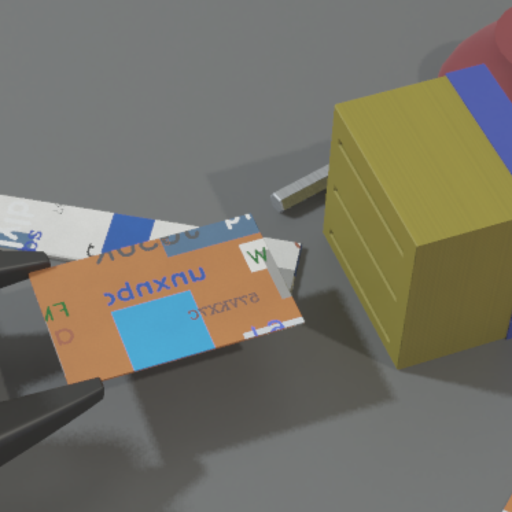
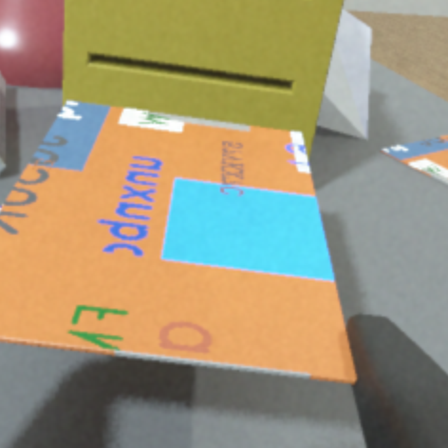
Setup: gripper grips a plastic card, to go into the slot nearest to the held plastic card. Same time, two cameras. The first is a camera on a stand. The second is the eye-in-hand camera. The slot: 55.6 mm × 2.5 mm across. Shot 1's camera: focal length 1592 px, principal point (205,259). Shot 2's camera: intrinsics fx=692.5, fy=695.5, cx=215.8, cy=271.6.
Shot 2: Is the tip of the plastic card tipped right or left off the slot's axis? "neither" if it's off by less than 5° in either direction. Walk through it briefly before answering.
Tip at (185,118)
50 mm back along its center line: (168,221)
If it were straight, that would be at (170,219)
The difference has a component of 2.3 px left
At about 5.93 px/mm, that's 2.3 / 5.93 = 0.4 mm
Its tail end leans asin(0.4 / 50) = 0° that way
Answer: neither
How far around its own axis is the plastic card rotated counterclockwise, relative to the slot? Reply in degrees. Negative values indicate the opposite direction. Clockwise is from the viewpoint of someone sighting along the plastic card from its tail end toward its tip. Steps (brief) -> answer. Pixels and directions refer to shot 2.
Across its tip, its midline runs from (74,102) to (294,133)
Matched to the slot, that would run from (74,102) to (294,133)
So it's rolled about 0°
Answer: 0
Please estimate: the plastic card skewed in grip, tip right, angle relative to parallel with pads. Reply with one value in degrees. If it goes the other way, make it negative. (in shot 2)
+2
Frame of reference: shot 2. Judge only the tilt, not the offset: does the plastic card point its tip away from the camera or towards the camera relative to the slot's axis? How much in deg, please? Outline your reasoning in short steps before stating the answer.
Tip at (185,118)
50 mm back along its center line: (168,221)
If it were straight, that would be at (170,219)
The difference has a component of 2.3 px away from the camera
At about 5.25 px/mm, that's 2.3 / 5.25 = 0.4 mm
Its tail end leans asin(0.4 / 50) = 0° that way
Answer: 0°
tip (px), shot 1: (277,266)
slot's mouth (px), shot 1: (364,241)
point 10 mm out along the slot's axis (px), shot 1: (339,248)
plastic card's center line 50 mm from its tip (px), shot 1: (145,303)
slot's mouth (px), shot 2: (191,73)
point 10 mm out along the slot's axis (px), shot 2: (190,84)
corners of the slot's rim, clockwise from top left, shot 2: (89,54), (293,83), (291,91), (89,63)
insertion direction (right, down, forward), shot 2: [0.01, -0.53, 0.85]
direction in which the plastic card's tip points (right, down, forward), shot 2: [0.02, -0.53, 0.85]
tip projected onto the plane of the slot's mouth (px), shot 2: (191,75)
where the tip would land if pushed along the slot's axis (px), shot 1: (364,242)
